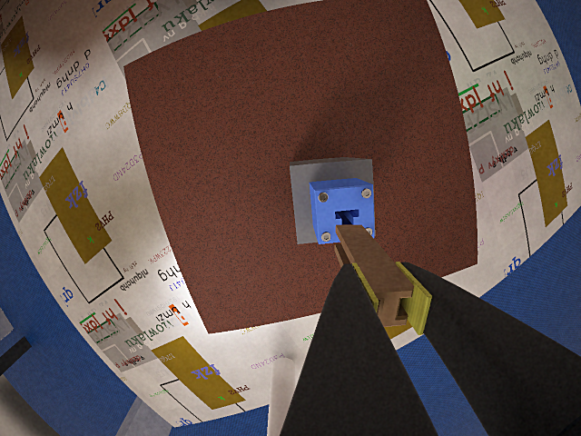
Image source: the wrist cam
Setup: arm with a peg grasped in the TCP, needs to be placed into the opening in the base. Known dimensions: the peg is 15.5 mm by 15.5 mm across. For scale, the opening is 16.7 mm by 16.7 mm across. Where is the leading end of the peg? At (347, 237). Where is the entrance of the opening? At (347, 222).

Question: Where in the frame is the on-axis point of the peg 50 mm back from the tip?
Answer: (369, 274)
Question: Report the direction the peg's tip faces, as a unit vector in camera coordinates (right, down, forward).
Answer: [0.01, -0.25, 0.97]
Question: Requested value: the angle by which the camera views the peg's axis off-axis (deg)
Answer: 21.1°
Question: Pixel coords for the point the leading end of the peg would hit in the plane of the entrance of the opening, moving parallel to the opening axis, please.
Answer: (339, 224)
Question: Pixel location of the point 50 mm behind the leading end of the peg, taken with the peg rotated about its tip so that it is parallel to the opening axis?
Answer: (371, 273)
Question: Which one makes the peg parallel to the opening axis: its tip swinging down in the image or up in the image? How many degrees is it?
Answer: Down, 0.5°
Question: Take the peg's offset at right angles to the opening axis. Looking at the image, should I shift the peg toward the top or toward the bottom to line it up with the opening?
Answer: Shift it toward the top of the image.
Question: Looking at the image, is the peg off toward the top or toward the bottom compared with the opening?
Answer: It's off toward the bottom of the image.
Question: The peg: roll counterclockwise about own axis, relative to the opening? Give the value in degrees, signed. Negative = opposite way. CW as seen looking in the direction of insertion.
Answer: -5.9
